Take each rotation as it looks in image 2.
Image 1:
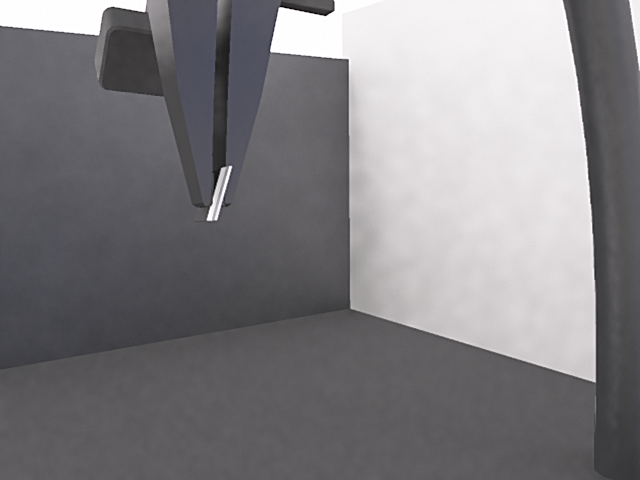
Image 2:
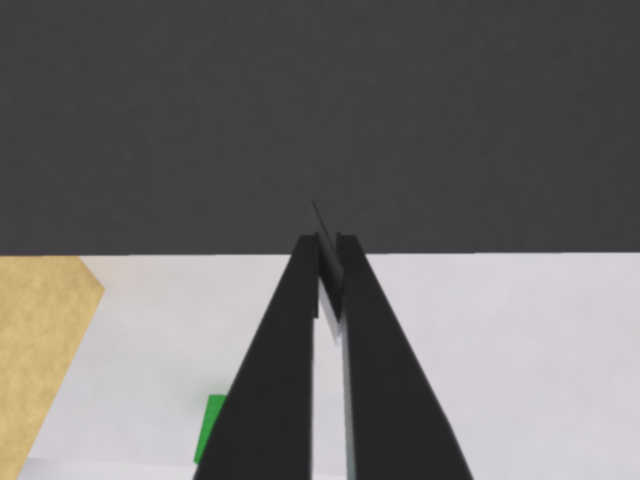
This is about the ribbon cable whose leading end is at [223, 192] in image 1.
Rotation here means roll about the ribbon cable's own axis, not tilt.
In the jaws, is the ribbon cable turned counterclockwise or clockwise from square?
Counterclockwise
